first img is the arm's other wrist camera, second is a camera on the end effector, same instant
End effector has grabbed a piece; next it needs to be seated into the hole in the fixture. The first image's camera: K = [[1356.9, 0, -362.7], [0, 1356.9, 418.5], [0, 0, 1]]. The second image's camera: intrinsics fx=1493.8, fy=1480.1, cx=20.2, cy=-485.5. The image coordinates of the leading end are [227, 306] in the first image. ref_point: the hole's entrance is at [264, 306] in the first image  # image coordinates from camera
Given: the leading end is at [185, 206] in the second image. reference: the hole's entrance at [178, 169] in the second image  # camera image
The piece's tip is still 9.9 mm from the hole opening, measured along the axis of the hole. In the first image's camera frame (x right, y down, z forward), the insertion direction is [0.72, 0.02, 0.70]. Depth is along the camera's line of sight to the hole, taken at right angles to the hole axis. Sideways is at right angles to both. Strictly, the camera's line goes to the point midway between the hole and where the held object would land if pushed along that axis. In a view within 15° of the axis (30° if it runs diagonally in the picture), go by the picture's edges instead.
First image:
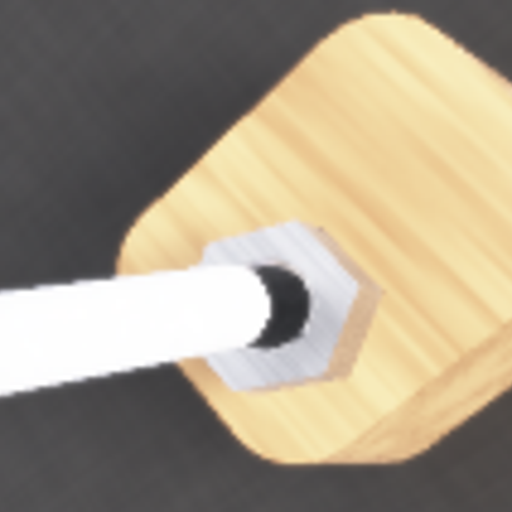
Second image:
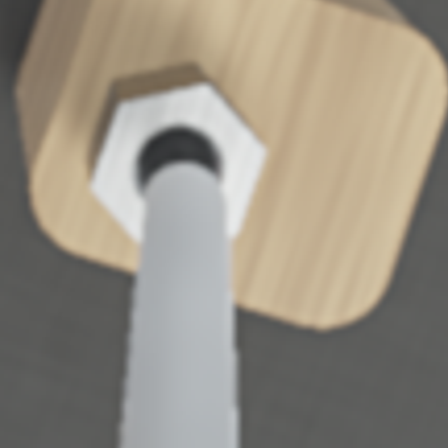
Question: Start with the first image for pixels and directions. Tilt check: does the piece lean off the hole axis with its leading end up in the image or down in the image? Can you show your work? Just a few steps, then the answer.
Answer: Leading end at [227, 306]
30 mm back along its center line: [79, 330]
If it were straight, that would be at [104, 283]
The difference has a component of 51.5 px down in the image
At about 9.87 px/mm, that's 51.5 / 9.87 = 5.2 mm
Its back end leans asin(5.2 / 30) = 10° that way, so its leading end points up in the image
Answer: up

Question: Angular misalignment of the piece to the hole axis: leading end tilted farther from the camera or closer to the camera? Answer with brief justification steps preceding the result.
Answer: Leading end at [227, 306]
30 mm back along its center line: [79, 330]
If it were straight, that would be at [104, 283]
The difference has a component of 16.1 px farther from the camera
At about 9.03 px/mm, that's 16.1 / 9.03 = 1.8 mm
Its back end leans asin(1.8 / 30) = 3° that way, so its leading end points closer to the camera
Answer: closer

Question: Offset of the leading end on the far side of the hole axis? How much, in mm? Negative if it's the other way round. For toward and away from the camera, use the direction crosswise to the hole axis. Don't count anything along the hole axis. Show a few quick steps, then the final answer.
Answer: The first image: leading end at [227, 306], hole at [264, 306]
The second image: leading end at [185, 206], hole at [178, 169]
Let g be the gap along the axis, d the offset away from the first image's camera, and s the offset downward in the first image
s ≈ 0.8 mm
In the first image it looks 3.9 mm out along the axis: 0.37 g + 0.93 d - 0.01 s = 3.9
In the second image it looks 3.9 mm out along the axis: 0.42 g - 0.9 d - 0.07 s = 3.9
Solving: g = 9.9 mm, d = 0.2 mm
Answer: 0.2
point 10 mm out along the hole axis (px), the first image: [230, 300]
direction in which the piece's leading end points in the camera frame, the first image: [0.78, -0.13, 0.62]
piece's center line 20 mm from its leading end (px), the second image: [183, 293]
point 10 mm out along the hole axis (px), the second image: [192, 206]
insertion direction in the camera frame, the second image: [-0.06, 0.01, 1.00]
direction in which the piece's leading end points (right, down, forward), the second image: [0.12, 0.01, 0.99]
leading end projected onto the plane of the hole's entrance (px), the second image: [171, 170]
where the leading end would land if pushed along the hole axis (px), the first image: [260, 312]

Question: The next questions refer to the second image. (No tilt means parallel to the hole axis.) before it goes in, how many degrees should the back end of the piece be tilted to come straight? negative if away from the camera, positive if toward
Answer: -4°
